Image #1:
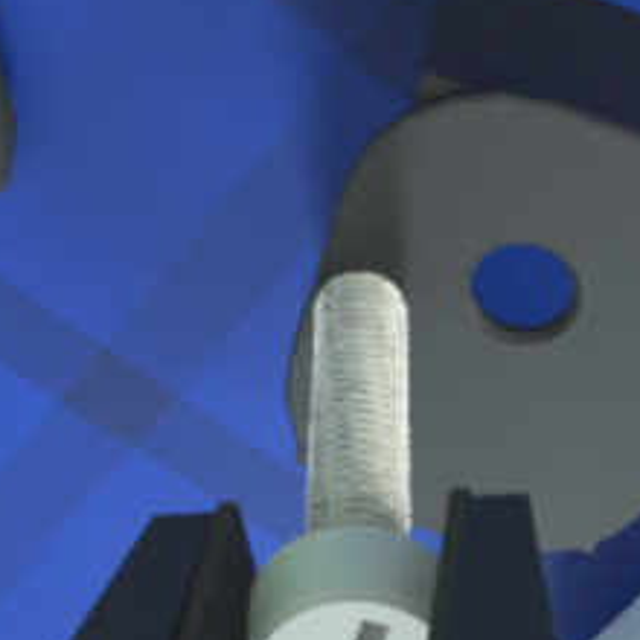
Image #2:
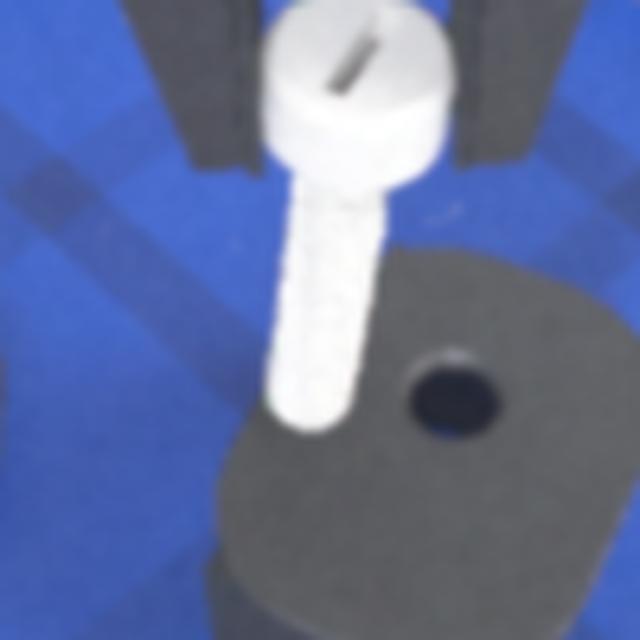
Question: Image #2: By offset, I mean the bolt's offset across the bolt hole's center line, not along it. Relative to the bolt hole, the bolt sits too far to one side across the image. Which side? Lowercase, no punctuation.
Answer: left
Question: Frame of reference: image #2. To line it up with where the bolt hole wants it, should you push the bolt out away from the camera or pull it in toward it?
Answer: Push out
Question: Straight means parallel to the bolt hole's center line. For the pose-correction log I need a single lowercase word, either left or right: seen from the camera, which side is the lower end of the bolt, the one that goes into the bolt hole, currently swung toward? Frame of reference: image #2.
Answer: left
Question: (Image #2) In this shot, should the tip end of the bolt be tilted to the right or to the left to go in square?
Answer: It should be tilted to the right.
